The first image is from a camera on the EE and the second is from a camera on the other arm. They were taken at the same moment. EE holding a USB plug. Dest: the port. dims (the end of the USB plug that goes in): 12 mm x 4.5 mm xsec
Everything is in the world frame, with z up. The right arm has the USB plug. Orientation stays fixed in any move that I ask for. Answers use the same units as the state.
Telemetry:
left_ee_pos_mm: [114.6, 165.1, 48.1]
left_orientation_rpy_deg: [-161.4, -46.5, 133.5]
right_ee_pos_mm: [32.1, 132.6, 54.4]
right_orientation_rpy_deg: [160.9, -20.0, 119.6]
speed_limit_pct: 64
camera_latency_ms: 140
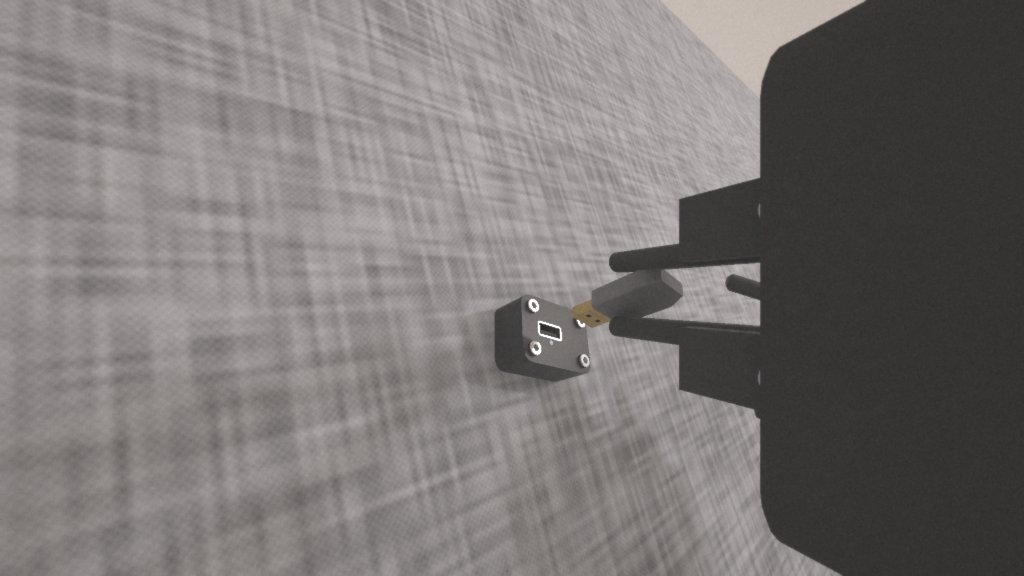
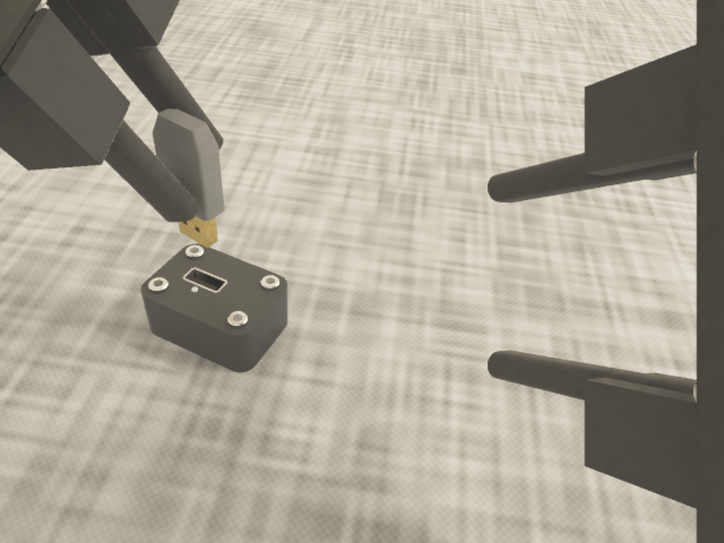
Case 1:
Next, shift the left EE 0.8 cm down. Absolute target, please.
[114.6, 165.1, 40.1]
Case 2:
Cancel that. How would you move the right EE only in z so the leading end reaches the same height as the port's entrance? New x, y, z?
[32.1, 132.6, 36.4]
